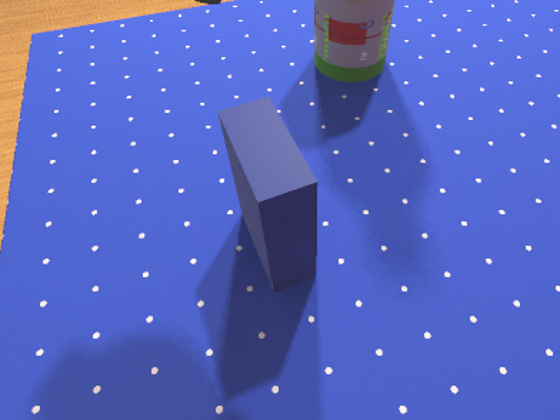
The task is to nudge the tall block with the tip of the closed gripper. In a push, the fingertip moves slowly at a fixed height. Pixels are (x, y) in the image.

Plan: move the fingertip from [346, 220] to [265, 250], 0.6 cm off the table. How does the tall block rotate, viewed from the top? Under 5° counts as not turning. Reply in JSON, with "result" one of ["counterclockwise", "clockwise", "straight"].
{"result": "clockwise"}
